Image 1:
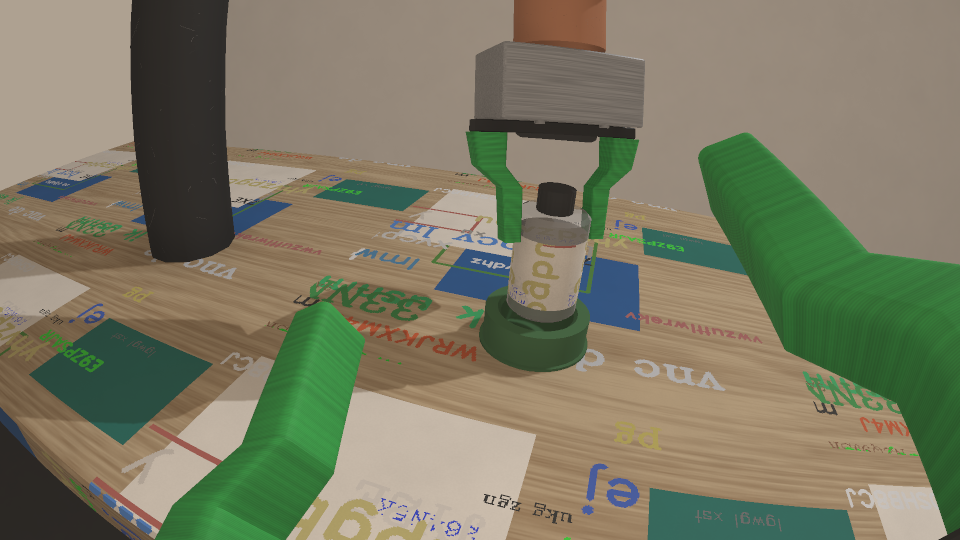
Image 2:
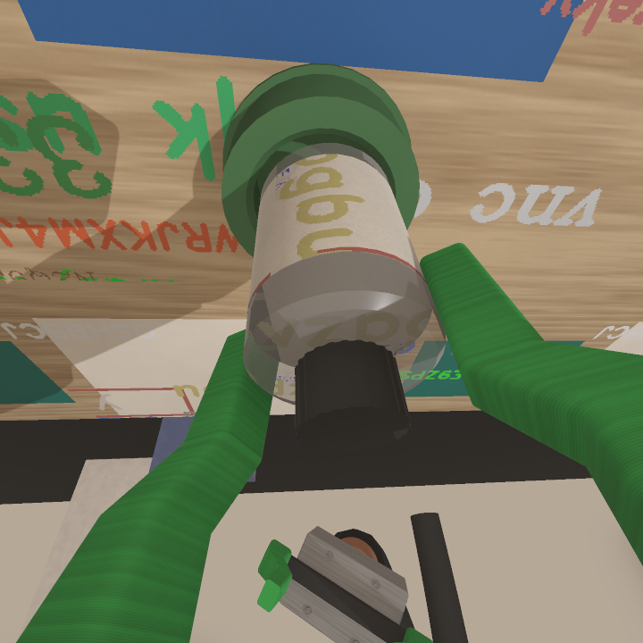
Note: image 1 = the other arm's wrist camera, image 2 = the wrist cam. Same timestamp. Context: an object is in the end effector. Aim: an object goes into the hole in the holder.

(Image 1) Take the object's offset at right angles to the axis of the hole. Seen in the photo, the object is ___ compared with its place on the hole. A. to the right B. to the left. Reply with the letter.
A

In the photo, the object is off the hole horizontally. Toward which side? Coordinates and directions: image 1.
The right side

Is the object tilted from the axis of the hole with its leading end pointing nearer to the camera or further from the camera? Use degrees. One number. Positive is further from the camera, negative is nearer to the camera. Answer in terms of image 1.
0.0

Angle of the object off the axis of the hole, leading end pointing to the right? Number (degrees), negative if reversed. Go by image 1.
0.0

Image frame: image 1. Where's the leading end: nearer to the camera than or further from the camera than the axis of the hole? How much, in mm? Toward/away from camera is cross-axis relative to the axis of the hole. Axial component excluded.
Further, 1.2 mm

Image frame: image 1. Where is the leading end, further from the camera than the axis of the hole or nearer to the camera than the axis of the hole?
Further
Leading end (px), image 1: (540, 305)
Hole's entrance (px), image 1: (538, 308)
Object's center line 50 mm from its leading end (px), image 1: (553, 221)
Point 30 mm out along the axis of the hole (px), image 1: (545, 259)
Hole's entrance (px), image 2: (321, 208)
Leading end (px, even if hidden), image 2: (325, 207)
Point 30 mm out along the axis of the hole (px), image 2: (328, 275)
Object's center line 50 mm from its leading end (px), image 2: (342, 343)
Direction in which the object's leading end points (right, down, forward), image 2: [-0.06, -0.77, 0.64]
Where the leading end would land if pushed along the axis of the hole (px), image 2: (325, 205)
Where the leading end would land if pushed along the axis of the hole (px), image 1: (540, 308)
